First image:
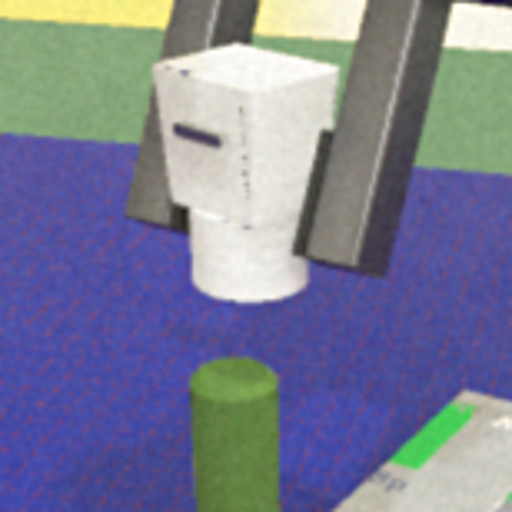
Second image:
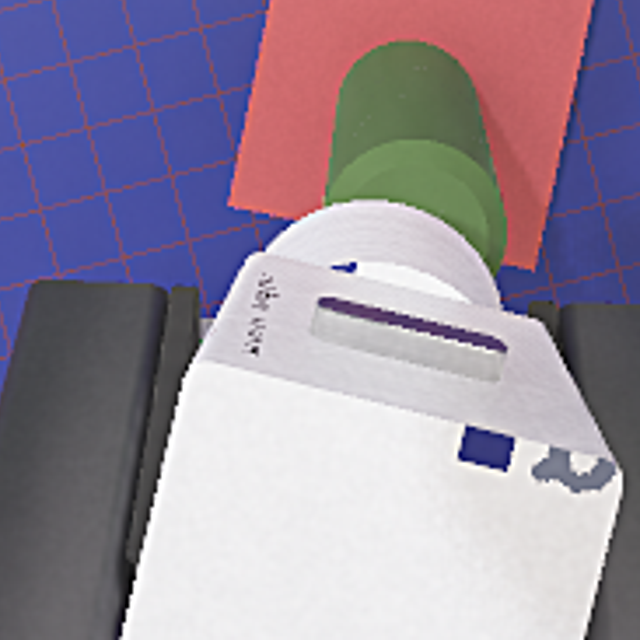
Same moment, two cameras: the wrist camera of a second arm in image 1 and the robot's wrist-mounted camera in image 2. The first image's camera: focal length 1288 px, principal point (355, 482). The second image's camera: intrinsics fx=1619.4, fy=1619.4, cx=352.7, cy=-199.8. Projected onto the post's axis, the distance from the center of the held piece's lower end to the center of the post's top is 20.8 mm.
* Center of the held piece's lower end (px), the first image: (251, 279)
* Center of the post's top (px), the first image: (233, 372)
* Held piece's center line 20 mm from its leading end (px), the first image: (248, 180)
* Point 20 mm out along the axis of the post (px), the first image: (230, 281)
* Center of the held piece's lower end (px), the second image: (370, 331)
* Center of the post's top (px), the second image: (414, 238)
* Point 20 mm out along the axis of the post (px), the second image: (418, 312)
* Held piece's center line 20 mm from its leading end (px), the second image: (367, 435)
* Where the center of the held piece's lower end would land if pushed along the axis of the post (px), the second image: (372, 250)
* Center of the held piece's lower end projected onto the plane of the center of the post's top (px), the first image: (253, 373)
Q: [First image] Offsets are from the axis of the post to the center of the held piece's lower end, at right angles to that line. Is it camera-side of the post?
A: Yes.
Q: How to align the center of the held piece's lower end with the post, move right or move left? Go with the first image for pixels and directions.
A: Left
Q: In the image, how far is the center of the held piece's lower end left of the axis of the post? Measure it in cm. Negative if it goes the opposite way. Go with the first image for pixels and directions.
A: -0.41
